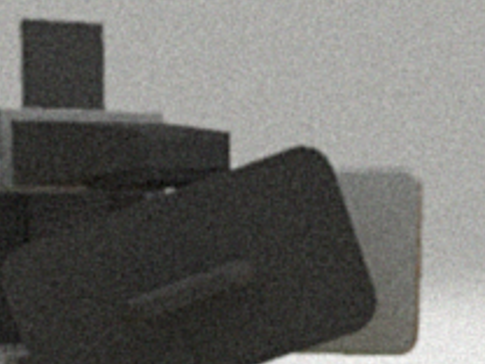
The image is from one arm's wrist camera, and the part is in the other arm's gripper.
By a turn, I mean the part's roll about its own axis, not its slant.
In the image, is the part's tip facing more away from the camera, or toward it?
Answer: Toward
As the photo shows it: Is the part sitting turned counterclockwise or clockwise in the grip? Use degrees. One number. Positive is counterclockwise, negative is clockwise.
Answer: +19
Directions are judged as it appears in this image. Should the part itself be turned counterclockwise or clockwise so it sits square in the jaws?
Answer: Clockwise
